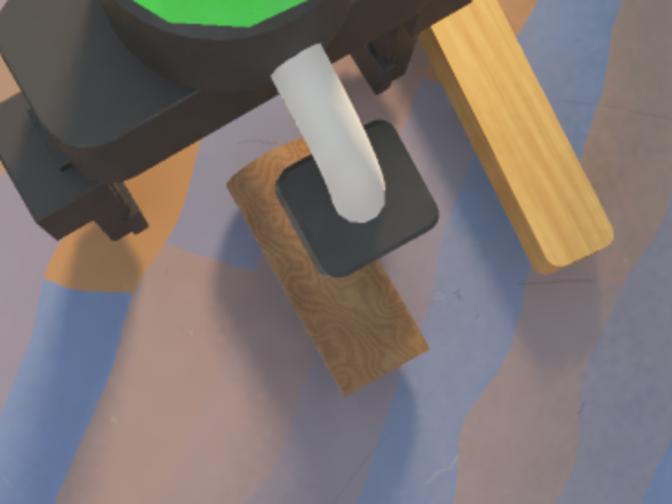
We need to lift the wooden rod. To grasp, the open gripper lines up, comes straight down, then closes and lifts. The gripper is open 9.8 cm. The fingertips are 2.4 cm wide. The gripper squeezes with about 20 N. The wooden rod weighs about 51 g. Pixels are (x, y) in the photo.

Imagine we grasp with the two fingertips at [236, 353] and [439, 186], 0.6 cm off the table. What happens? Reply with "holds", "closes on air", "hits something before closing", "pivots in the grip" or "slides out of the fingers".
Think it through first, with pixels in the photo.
Way in: clear.
The fingers overlap it by 2.9 cm from their tips.
Width at the pads: 3.8 cm
Once gripped, the pads press on it head-on.
Weight: about 51 g
Center of mass: [326, 266], 0.3 cm horizontally from the middle of where it's gripped
The pads can hold that.
Answer: holds
